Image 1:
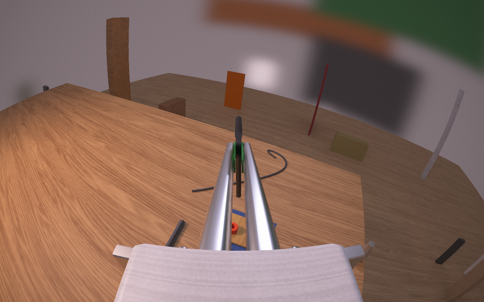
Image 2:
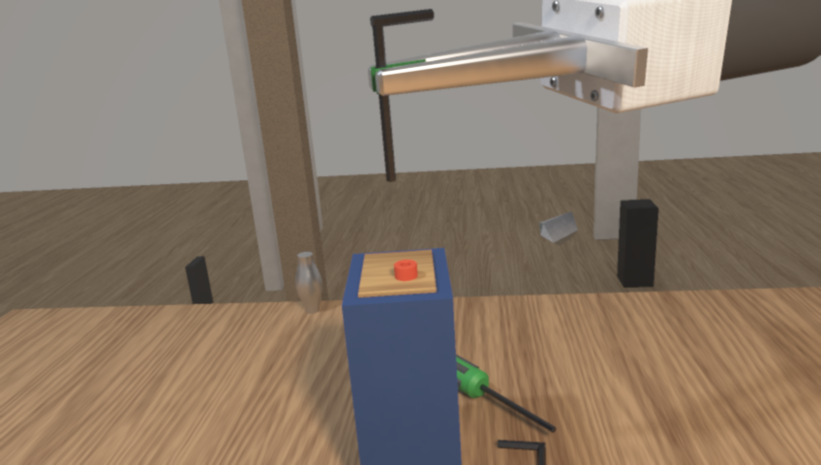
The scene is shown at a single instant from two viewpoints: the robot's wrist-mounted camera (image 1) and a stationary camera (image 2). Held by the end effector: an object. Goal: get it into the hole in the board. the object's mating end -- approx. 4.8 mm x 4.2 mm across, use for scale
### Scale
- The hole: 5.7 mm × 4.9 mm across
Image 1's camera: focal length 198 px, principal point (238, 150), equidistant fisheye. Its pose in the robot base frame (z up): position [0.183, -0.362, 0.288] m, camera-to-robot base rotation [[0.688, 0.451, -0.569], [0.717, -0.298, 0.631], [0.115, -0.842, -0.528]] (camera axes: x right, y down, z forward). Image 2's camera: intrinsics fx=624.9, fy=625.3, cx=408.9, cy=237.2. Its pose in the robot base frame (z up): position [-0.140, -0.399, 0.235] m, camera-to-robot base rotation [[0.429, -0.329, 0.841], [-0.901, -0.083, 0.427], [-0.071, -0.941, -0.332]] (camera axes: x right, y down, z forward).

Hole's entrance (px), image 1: (232, 226)
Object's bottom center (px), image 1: (238, 196)
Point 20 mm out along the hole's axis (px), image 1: (234, 214)
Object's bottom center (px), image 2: (391, 180)
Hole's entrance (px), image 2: (405, 263)
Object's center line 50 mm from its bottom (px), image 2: (381, 69)
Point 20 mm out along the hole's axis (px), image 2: (402, 224)
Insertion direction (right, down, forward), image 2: [0.07, 0.94, 0.33]
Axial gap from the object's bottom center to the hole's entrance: 41.2 mm
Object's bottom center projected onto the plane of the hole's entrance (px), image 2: (398, 263)
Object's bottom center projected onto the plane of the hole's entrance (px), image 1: (233, 223)
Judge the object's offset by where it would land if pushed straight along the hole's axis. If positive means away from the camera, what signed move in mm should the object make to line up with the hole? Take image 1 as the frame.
-3.3 mm
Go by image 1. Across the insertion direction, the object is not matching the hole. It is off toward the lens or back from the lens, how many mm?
Back from the lens, 3.3 mm.
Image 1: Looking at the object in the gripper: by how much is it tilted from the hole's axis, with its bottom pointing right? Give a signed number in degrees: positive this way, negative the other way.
7
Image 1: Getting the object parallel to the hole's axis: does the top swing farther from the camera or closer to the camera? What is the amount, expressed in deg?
Closer, 2 deg
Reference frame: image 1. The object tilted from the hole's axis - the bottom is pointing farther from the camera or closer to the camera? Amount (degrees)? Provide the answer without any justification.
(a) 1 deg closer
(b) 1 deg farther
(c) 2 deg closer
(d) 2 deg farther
c
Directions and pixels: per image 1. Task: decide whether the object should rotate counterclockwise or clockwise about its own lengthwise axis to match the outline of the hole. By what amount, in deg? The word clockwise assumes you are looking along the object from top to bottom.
Unclear from this view: somewhere between 26 deg clockwise and 23 deg counterclockwise. A closer look or another angle would help.
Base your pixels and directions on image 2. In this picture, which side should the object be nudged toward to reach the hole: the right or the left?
It should be nudged toward the right.
